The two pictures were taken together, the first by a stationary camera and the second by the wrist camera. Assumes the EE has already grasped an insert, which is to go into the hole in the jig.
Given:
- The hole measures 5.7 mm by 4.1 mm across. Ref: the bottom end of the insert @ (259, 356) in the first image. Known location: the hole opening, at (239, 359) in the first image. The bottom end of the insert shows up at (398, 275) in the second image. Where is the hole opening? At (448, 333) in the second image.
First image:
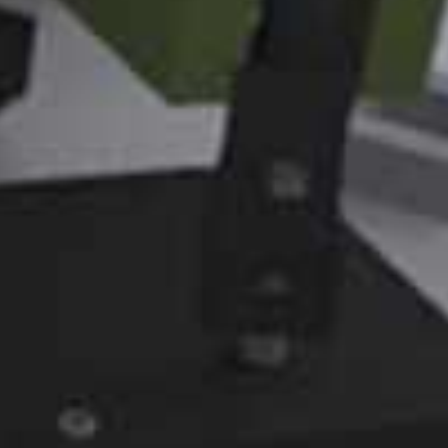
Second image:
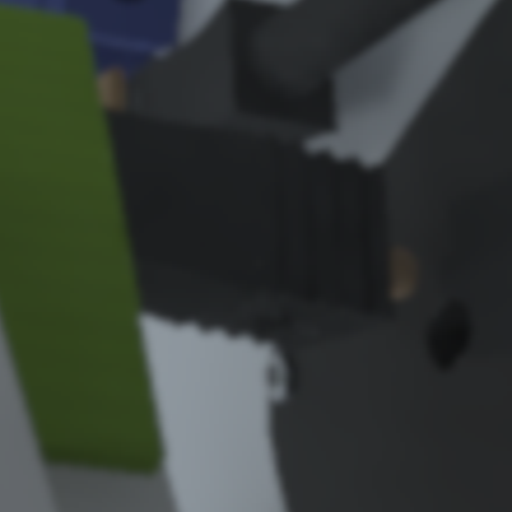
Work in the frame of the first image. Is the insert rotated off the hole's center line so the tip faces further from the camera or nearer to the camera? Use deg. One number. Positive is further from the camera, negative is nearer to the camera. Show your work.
Tip at (259, 356)
30 mm back along its center line: (287, 103)
If it were straight, that would be at (310, 100)
The difference has a component of 5.2 px nearer to the camera
At about 3.91 px/mm, that's 5.2 / 3.91 = 1.3 mm
Its tail end leans asin(1.3 / 30) = 2° that way, so its tip points further from the camera
So: 2
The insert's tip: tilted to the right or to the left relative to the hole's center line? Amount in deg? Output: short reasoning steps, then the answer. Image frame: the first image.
Tip at (259, 356)
30 mm back along its center line: (287, 103)
If it were straight, that would be at (310, 100)
The difference has a component of 21.6 px to the left
At about 10.05 px/mm, that's 21.6 / 10.05 = 2.1 mm
Its tail end leans asin(2.1 / 30) = 4° that way, so its tip points to the right
So: 4° right
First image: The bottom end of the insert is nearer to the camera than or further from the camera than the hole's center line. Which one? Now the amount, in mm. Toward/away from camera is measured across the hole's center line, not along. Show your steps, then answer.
The first image: tip at (259, 356), hole at (239, 359)
The second image: tip at (398, 275), hole at (448, 333)
Let g be the gap along the axis, d the offset away from the first image's camera, and s the offset to the right in the first image
s ≈ 2.0 mm
In the first image it looks 0.7 mm out along the axis: 0.88 g + 0.47 d = 0.7
In the second image it looks -3.5 mm across the axis (down is positive): 0.99 d + 0.12 s = -3.5
Solving: g = 2.8 mm, d = -3.8 mm
So: 3.8 mm nearer
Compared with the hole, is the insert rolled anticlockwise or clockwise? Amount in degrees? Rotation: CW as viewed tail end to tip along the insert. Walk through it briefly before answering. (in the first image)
Across its tip, its midline runs from (236, 355) to (282, 357)
Matched to the hole, that would run from (238, 360) to (280, 352)
So it's rolled about 24° clockwise
So: 24° clockwise
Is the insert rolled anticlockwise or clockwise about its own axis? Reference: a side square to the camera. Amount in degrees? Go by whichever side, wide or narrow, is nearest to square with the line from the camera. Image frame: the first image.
Hard to tell from this view: probably between 30° clockwise and 14° anticlockwise. A closer look or another angle would help.
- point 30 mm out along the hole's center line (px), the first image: (288, 108)
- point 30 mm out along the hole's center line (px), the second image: (71, 268)
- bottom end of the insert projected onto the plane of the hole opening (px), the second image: (430, 281)
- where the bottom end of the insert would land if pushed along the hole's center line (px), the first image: (254, 379)
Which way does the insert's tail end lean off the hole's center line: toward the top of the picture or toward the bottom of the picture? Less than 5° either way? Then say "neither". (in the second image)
neither
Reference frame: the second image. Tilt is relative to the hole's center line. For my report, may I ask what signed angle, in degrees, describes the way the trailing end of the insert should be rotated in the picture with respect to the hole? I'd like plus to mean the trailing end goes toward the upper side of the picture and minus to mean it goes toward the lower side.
-3°
